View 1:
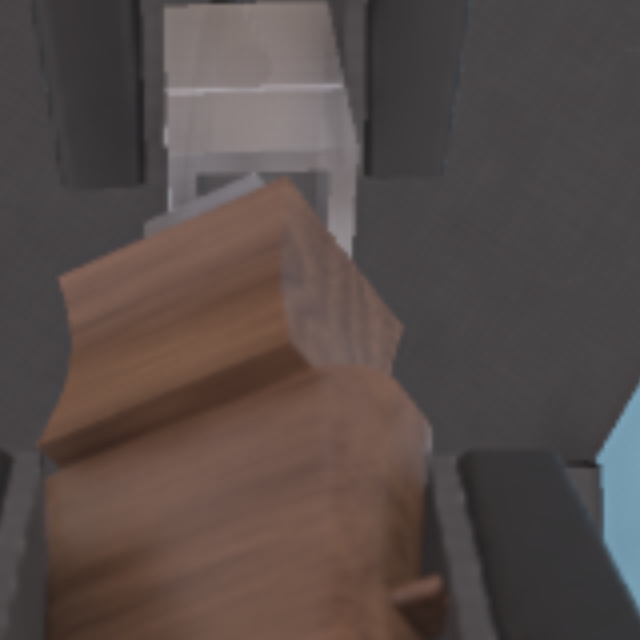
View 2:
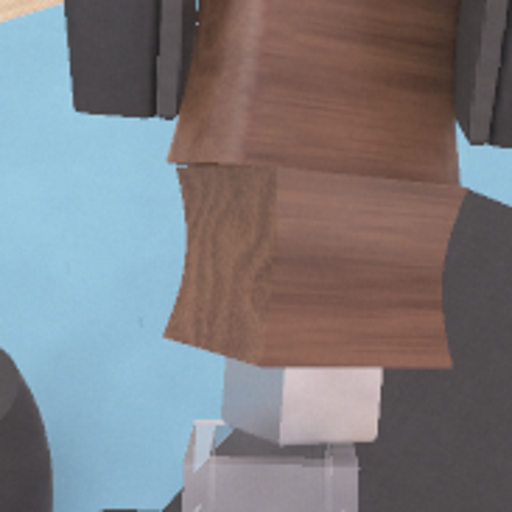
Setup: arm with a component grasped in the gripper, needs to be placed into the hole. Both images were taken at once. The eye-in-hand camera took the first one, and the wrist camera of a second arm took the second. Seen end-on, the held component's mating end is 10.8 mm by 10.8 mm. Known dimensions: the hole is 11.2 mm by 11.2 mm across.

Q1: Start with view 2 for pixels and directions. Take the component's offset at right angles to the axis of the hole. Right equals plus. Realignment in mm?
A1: -2.4 mm
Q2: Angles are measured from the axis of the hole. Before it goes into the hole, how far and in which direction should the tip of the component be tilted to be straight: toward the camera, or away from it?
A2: 4° away from the camera
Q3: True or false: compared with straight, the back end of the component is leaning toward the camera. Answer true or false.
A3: false
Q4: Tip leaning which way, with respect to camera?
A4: Toward the camera.
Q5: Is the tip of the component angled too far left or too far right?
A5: Too far left
